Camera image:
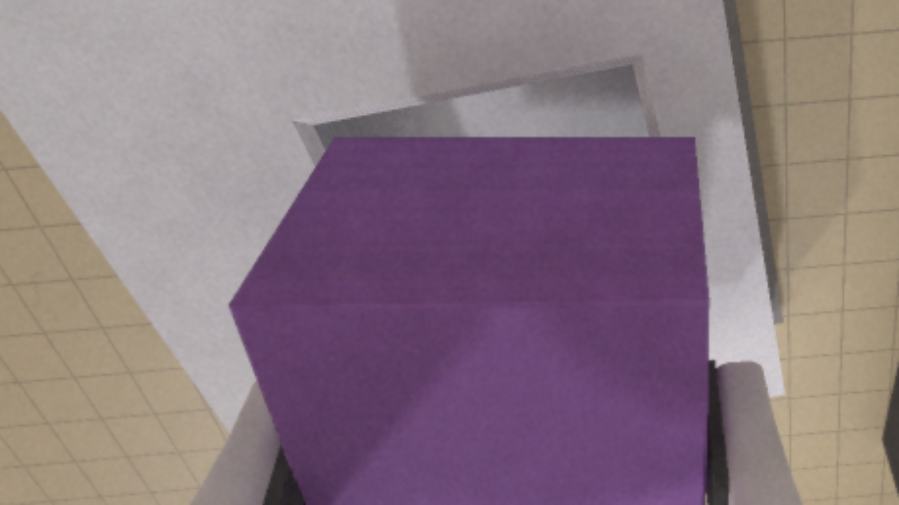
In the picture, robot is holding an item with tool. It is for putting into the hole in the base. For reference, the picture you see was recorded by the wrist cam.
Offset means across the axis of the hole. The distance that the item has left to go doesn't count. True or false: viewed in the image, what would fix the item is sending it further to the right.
False
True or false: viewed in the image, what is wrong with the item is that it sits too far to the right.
True
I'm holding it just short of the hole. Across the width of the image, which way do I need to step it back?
To the left.
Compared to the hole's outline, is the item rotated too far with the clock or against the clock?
with
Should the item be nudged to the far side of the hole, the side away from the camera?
Yes
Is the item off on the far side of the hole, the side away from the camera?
No
